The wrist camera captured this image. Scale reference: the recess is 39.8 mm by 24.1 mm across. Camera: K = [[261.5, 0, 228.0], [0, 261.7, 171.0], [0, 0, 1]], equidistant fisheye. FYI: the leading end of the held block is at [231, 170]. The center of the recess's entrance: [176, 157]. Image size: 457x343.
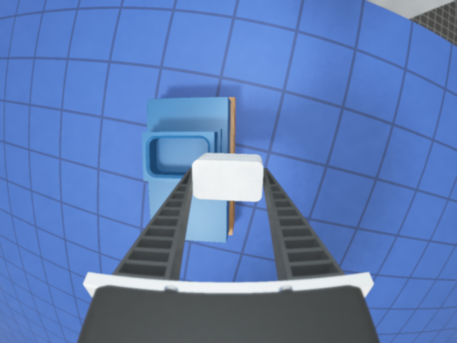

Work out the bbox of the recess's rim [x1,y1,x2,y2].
[148, 138, 207, 176]
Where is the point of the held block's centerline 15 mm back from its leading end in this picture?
[229, 176]
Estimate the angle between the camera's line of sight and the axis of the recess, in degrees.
18 deg
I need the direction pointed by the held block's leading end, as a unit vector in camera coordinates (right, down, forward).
[0.10, -0.21, 0.97]
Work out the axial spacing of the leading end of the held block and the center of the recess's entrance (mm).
2.3 mm
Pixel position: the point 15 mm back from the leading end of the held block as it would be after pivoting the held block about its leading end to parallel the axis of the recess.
[229, 174]
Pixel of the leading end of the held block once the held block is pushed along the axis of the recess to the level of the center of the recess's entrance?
[231, 170]
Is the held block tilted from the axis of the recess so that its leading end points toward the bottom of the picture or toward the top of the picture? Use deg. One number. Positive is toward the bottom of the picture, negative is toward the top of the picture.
-4
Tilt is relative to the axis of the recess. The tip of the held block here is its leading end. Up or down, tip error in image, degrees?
Up 4°
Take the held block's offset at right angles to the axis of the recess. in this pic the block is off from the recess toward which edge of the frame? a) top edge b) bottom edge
b
